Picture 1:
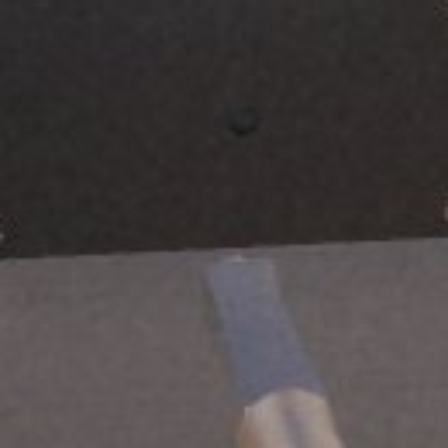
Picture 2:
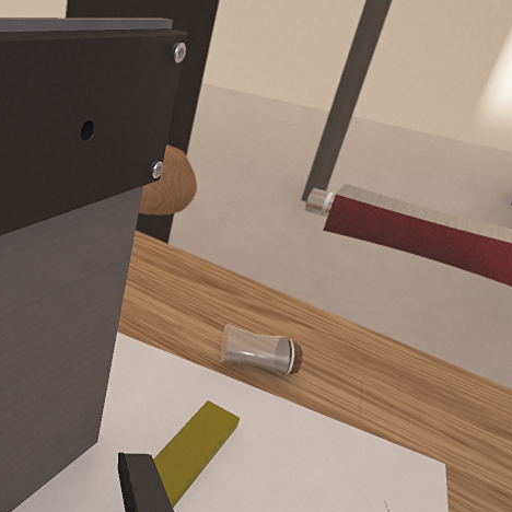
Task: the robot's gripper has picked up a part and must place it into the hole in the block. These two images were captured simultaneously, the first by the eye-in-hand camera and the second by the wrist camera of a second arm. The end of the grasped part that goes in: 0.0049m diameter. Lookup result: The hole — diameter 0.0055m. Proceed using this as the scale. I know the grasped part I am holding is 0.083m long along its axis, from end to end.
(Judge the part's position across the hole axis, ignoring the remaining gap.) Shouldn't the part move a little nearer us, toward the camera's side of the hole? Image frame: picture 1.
No

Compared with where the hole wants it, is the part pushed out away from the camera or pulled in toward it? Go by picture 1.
Pulled in

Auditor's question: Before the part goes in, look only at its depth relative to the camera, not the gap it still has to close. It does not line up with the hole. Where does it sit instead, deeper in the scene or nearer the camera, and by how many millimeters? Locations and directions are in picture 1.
Nearer the camera, 1.9 mm

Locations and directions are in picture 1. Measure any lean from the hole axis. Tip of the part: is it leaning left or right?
Left.

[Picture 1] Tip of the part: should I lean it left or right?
Right.

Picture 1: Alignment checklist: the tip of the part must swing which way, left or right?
right

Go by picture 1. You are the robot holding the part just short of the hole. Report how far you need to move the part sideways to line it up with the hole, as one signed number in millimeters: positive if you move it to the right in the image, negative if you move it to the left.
+3.1 mm

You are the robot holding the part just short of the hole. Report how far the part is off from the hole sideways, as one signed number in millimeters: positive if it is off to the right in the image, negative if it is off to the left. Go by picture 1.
-3.1 mm
